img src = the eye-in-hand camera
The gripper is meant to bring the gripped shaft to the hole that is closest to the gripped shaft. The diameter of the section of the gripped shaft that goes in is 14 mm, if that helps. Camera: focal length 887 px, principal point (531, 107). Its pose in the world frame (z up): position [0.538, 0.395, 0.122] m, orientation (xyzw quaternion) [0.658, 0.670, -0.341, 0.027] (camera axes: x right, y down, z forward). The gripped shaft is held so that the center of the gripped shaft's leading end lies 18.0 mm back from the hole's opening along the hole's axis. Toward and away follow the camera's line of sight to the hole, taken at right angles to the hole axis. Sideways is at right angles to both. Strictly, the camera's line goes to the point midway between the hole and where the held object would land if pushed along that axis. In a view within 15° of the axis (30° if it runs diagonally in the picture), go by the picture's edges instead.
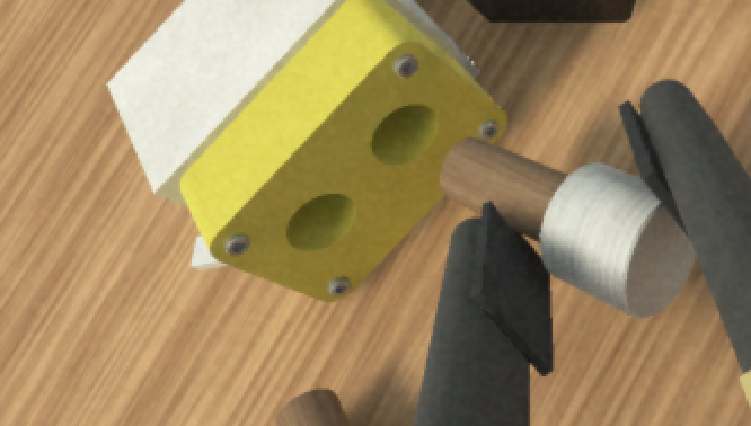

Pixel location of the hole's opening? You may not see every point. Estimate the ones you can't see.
(405, 135)
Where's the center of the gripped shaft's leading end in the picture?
(465, 169)
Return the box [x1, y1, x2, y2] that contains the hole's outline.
[371, 104, 438, 165]
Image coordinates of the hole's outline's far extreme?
(421, 154)
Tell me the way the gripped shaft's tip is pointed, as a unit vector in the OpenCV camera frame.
[-0.73, -0.26, 0.64]
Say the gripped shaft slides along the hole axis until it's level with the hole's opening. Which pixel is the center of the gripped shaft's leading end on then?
(425, 120)
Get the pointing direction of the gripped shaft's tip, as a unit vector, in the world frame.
[-0.40, -0.92, -0.02]
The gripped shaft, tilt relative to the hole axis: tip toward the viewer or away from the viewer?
Away
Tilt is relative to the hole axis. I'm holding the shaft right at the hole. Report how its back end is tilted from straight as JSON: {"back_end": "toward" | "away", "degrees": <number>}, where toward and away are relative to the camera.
{"back_end": "toward", "degrees": 6}
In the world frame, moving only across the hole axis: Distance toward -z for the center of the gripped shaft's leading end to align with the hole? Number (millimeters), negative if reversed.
-2
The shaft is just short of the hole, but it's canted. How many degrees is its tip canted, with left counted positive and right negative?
+19°
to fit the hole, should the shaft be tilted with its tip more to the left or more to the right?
right
